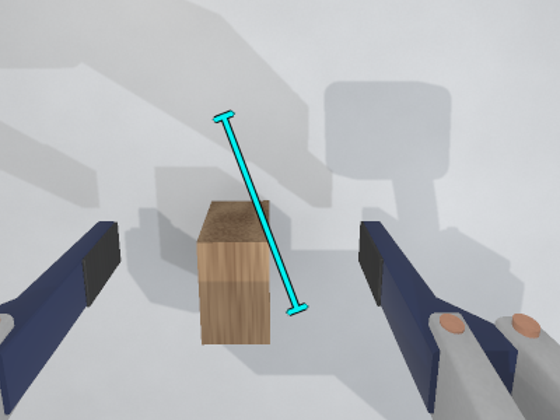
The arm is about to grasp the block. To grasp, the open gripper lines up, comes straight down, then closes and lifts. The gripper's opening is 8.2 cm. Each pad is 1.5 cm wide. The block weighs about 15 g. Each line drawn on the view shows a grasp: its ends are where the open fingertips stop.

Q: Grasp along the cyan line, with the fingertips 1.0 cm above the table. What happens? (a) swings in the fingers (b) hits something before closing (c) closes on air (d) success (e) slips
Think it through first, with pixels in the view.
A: Open fingertips: (223, 116) and (297, 309)
Way in: clear.
The fingers overlap it by 1.9 cm from their tips.
They meet a corner or a slope.
That's too steep for friction to hold.
Answer: e
